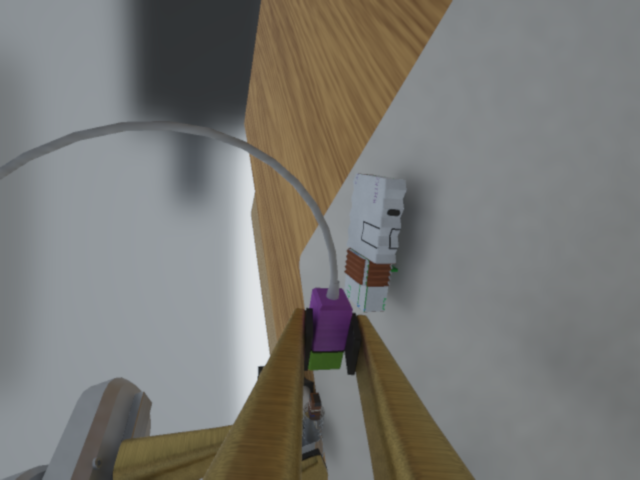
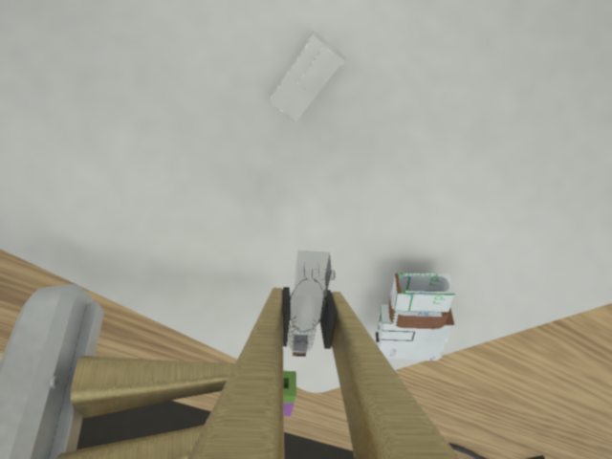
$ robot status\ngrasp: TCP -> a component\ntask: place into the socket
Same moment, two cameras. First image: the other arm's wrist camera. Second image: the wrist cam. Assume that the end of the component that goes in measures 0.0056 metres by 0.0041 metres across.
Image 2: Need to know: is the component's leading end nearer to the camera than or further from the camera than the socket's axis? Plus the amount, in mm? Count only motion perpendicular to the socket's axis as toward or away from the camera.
Further, 3.5 mm
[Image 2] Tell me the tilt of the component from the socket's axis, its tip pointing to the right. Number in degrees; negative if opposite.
2
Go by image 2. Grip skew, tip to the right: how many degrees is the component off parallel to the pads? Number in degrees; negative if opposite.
2
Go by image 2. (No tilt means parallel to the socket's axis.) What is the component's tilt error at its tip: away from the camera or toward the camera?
The tip is off by 3° toward the camera.
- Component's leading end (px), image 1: (315, 397)
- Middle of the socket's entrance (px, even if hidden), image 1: (321, 357)
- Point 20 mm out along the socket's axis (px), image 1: (313, 397)
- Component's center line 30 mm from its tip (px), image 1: (310, 448)
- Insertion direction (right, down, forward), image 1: [0.14, -0.91, -0.39]
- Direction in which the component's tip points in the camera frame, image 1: [0.09, -0.92, -0.39]
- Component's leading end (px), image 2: (298, 352)
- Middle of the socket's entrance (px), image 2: (282, 382)
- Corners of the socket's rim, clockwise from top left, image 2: (275, 377), (289, 377), (288, 388), (274, 388)
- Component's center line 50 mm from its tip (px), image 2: (312, 273)
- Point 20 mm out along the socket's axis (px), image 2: (285, 363)
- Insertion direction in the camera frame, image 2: [-0.12, 0.70, 0.70]
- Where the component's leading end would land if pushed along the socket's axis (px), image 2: (293, 377)
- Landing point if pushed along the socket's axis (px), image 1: (324, 348)
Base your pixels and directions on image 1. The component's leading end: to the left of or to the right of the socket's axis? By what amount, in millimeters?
Right, 0.7 mm
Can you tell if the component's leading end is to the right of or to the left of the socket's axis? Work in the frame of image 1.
Right
